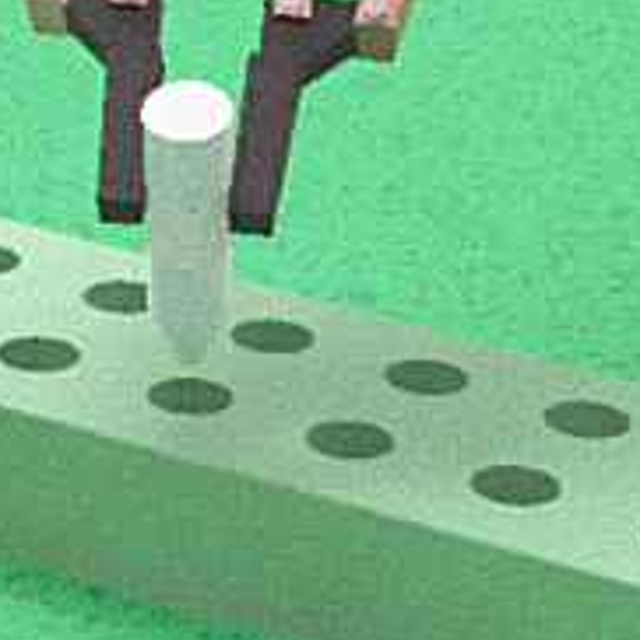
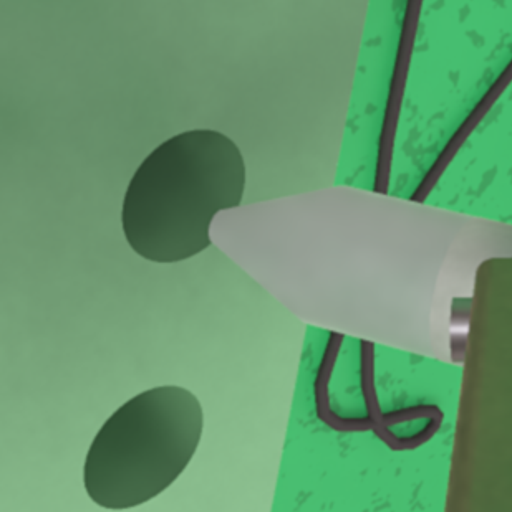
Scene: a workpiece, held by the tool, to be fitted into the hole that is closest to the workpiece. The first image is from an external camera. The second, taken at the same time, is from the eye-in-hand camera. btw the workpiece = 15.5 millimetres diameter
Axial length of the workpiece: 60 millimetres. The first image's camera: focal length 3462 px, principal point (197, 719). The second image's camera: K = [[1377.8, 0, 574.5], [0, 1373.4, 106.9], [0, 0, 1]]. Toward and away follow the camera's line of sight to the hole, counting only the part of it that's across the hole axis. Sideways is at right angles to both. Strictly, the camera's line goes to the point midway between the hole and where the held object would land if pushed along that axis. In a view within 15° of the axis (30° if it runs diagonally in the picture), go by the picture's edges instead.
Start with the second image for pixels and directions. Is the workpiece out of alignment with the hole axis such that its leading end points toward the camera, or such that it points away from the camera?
toward

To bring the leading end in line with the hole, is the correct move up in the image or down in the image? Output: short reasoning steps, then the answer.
Leading end at (219, 226), hole at (185, 196)
Gap along the axis ≈ 7.2 mm
Pushed straight in, it lands at (181, 202)
Its miss has a component of 7.4 px down in the image
Scale that way ≈ 8.88 px/mm
Offset = 7.4 / 8.88 = 0.8 mm
Final answer: up

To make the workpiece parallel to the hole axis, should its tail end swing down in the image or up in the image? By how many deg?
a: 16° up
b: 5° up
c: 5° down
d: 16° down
d
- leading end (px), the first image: (191, 359)
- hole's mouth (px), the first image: (190, 396)
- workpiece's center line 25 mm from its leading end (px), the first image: (189, 260)
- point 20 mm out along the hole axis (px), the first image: (196, 298)
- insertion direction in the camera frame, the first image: [-0.05, 0.86, 0.51]
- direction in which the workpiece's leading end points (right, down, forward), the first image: [0.01, 0.64, 0.77]
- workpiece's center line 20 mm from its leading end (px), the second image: (377, 267)
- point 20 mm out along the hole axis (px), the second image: (296, 267)
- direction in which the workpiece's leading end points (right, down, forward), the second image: [-0.93, -0.19, 0.31]
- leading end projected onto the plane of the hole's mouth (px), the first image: (189, 394)

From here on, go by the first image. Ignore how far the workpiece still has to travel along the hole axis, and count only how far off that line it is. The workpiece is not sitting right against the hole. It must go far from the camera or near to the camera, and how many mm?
Near to the camera, by 0.8 mm.

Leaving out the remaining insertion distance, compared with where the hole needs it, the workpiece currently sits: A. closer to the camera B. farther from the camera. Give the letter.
B

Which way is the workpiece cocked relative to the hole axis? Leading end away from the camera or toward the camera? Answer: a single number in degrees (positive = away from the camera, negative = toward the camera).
20

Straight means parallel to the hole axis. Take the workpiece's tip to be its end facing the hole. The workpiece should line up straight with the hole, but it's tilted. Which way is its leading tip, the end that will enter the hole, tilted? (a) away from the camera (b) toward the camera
a

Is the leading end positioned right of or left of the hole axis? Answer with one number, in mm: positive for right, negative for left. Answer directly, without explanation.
-0.3

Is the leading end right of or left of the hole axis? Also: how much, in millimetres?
0.3 mm left
